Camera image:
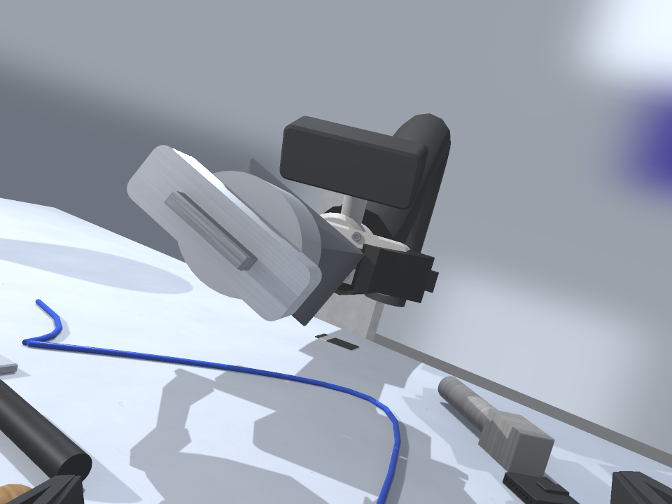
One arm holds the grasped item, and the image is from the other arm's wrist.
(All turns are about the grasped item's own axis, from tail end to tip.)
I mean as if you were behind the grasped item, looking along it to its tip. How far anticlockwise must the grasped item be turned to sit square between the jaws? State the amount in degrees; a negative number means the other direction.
-23.6
